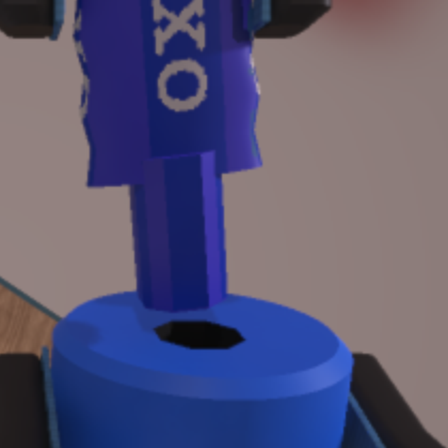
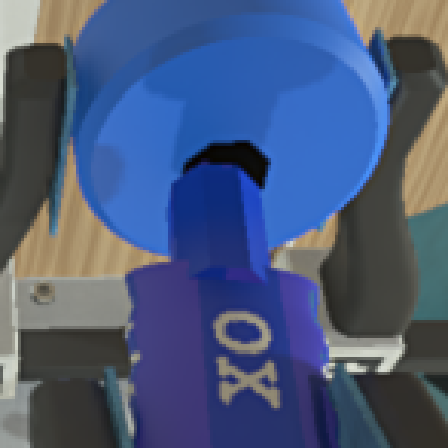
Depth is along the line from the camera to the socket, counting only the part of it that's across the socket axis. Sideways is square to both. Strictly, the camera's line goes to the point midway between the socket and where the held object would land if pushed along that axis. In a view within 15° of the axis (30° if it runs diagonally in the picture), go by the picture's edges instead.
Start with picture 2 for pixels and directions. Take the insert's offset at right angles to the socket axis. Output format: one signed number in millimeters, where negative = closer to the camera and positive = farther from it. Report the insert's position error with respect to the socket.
-1.3
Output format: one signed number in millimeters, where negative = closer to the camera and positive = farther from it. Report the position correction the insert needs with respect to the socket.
1.3
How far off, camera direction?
1.3 mm too close to the camera.
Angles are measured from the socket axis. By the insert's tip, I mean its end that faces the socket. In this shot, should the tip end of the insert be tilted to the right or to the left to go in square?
It should be tilted to the left.
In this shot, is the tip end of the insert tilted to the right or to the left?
It's tilted to the right.
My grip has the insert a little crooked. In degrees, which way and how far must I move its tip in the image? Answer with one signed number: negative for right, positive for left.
6°
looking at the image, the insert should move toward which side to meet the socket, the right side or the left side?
the right side
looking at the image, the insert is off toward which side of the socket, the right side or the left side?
the left side
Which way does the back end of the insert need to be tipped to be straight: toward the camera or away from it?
The back end needs to be tipped away from the camera.
